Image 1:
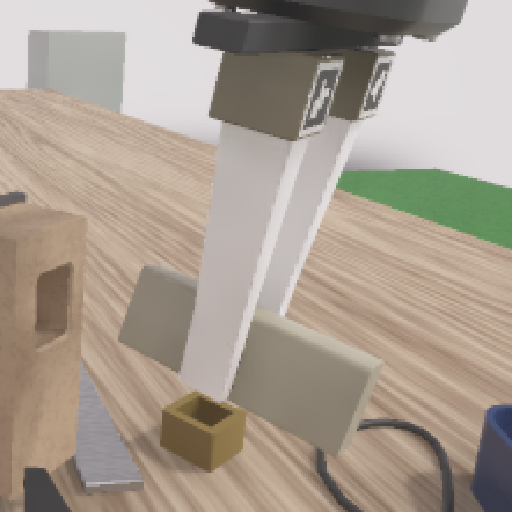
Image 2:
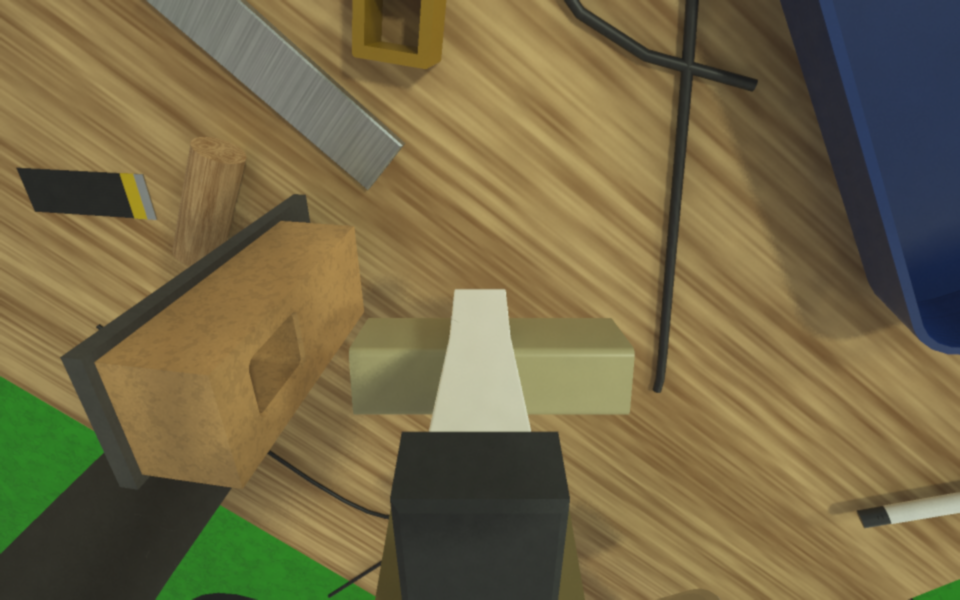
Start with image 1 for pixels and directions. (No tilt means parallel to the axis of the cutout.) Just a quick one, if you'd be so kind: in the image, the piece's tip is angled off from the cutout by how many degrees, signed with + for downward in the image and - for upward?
-8.4°
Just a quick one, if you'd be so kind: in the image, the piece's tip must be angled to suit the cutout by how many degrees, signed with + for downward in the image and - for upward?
+8.4°
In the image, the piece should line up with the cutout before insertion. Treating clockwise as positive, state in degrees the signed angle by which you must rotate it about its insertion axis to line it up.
-13.3°
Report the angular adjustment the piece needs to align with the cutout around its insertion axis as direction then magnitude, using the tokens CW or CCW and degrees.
CCW 13.3
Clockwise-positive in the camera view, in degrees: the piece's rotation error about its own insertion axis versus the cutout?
13.3°
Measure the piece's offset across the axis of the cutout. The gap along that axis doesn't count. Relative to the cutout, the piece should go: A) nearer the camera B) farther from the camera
A
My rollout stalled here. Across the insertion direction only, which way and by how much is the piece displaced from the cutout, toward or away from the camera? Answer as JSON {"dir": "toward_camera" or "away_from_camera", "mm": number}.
{"dir": "away_from_camera", "mm": 4.1}
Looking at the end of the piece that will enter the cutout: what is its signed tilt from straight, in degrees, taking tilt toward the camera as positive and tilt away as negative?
4.4°
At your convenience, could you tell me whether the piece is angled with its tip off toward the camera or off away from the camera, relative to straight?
Toward
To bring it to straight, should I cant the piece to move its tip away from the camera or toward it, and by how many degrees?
Tip away from the camera, 4.4°
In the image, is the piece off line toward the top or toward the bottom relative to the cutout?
Toward the top
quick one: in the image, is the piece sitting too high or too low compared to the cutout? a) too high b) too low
a
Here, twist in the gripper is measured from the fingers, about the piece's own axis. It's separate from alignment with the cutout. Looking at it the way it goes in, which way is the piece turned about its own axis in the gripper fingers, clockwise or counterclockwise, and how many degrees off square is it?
13.3° clockwise
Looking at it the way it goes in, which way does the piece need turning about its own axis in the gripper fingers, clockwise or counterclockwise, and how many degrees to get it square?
13.3° counterclockwise
